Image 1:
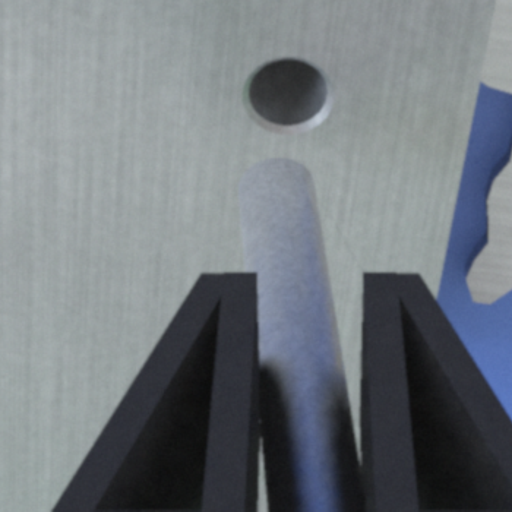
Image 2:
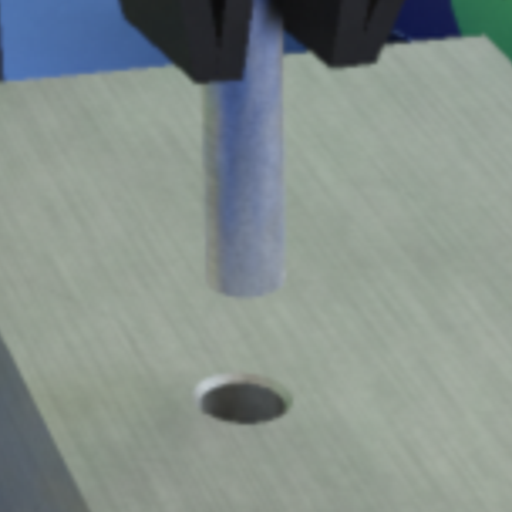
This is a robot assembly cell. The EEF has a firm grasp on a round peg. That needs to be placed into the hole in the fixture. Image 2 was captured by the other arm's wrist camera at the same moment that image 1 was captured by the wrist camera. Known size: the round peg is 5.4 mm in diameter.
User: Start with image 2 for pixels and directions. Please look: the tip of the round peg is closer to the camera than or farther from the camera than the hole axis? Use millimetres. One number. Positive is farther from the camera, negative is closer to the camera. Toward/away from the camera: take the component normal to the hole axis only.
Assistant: 2.9

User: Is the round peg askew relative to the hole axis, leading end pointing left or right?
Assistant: right

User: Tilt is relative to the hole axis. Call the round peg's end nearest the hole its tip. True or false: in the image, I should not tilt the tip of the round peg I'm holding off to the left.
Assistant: False

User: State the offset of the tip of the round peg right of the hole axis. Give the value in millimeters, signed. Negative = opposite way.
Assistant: -0.3

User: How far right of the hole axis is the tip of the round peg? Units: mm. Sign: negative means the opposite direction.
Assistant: -0.3

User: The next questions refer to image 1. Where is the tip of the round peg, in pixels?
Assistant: [276, 188]

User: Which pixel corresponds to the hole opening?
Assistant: [288, 96]

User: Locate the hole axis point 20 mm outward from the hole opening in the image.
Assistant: [295, 267]

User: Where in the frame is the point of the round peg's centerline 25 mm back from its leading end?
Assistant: [310, 455]

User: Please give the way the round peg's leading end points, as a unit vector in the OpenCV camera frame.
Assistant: [-0.10, -0.56, 0.83]

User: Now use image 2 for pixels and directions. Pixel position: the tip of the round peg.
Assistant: [245, 278]

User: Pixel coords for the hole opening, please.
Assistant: [243, 398]

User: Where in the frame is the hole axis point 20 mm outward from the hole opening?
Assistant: [258, 135]

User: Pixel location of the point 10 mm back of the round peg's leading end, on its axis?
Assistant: [243, 146]

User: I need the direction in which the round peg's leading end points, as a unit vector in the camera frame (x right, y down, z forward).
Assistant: [0.04, 0.87, 0.49]

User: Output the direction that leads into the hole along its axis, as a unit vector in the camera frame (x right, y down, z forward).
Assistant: [-0.02, 0.87, 0.49]

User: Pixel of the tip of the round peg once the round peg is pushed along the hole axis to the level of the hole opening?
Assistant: [240, 376]

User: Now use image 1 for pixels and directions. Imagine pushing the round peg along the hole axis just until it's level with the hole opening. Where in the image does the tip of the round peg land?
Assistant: [274, 127]
